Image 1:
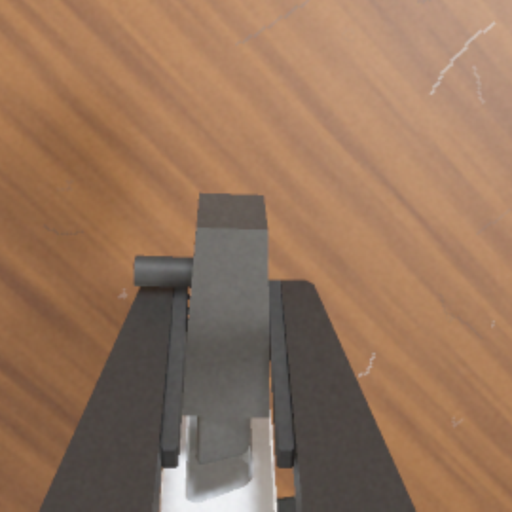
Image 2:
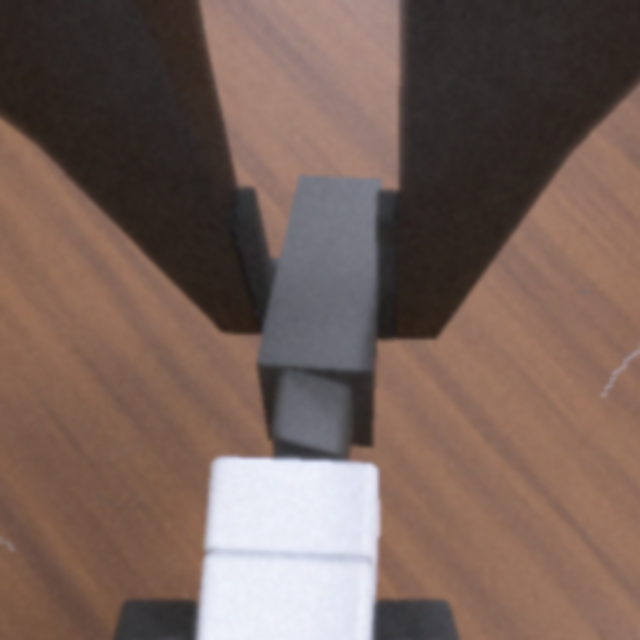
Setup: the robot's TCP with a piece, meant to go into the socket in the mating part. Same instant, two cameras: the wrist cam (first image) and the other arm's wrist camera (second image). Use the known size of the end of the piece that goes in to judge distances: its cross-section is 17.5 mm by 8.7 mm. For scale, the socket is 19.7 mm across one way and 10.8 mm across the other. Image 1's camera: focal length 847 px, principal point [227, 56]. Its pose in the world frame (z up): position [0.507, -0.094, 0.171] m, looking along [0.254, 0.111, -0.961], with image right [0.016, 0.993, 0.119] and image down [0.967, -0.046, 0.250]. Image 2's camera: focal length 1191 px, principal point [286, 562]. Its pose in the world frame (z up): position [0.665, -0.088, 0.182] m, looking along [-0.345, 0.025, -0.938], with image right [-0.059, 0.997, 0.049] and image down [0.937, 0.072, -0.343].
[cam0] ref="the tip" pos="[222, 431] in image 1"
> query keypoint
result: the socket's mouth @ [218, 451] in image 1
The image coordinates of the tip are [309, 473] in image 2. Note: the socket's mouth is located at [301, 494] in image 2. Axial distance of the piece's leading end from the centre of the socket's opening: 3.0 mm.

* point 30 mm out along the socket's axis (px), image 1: [218, 306]
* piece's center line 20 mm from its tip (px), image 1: [227, 323]
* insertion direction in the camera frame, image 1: [0.00, 0.92, 0.38]
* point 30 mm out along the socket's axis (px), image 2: [316, 265]
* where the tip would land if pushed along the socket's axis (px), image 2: [308, 497]
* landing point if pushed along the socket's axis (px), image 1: [222, 445]
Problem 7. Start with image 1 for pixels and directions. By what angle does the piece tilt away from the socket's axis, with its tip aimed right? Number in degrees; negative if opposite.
-2.2
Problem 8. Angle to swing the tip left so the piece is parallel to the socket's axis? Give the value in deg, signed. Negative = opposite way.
-2.2
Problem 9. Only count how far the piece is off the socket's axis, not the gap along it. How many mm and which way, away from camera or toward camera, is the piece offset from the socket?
1.3 mm away from the camera.
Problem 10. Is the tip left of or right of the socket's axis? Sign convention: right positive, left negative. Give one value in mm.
0.7
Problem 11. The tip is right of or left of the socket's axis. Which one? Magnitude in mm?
0.7 mm right
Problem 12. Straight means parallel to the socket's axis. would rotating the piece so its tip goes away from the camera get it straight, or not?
yes
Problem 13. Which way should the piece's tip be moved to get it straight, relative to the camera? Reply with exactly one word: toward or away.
away
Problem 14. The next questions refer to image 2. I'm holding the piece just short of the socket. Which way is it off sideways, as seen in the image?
Right.
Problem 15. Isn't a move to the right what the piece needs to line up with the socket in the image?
No
